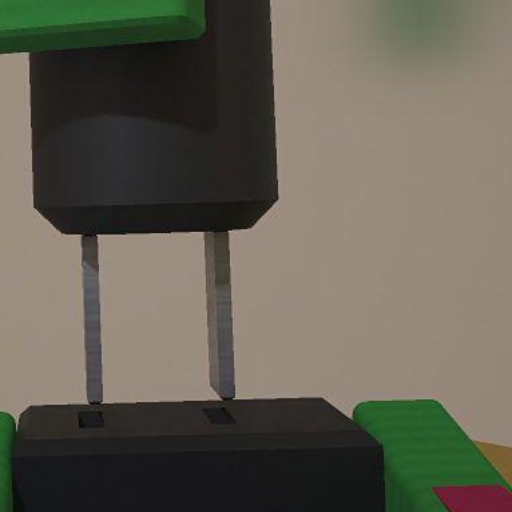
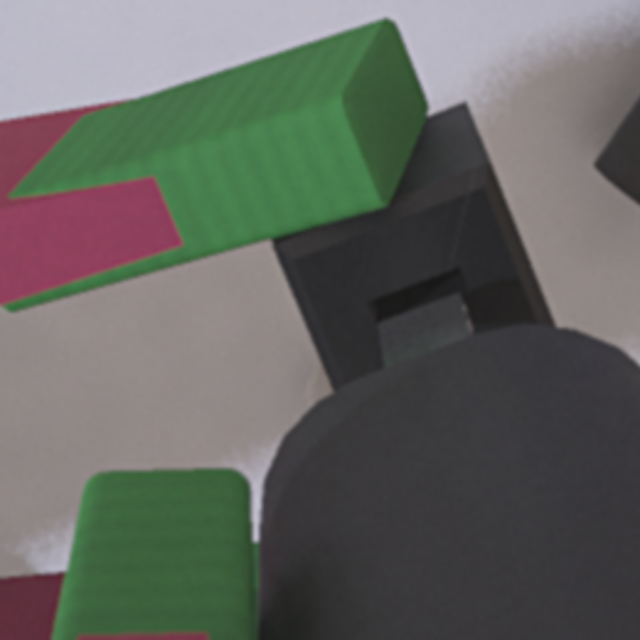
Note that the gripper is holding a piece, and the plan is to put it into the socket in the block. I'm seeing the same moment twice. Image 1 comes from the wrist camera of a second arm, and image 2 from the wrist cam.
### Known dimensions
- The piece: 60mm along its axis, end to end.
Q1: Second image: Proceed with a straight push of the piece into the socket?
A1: Yes. It's lined up and straight, so push it straight in.
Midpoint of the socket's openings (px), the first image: [155, 417]
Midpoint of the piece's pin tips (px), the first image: [158, 396]
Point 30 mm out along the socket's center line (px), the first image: [145, 115]
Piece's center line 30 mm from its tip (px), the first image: [147, 94]
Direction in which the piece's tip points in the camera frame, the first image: [0.03, 1.00, -0.05]
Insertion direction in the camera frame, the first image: [0.03, 1.00, -0.05]
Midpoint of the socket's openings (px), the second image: [450, 375]
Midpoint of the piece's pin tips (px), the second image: [453, 391]
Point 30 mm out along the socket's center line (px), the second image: [502, 592]
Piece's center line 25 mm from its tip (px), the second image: [495, 570]
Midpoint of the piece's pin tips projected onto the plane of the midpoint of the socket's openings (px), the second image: [450, 380]
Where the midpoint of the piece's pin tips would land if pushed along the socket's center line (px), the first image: [159, 417]

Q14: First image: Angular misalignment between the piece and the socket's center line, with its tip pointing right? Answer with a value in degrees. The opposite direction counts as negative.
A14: 0
